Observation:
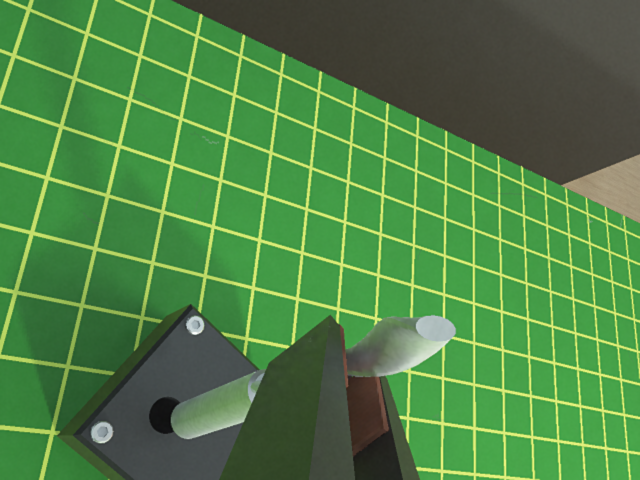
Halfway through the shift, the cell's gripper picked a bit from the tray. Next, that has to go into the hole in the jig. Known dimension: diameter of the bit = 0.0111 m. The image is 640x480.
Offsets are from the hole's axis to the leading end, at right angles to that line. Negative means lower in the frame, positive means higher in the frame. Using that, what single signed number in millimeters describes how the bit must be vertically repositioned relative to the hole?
+2.1 mm
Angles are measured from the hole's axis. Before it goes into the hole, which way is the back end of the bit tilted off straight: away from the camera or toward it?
The back end is tilted 6° away from the camera.
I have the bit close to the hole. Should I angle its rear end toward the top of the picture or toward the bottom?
Bottom
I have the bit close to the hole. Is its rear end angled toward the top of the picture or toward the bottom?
Top
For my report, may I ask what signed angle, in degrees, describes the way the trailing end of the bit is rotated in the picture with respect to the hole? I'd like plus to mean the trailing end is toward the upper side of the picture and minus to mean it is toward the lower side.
+7°
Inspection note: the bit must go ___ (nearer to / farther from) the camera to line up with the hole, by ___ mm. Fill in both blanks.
Nearer to, 2.2 mm
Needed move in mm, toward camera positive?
2.2 mm
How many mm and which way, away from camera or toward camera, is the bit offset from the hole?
2.2 mm away from the camera.
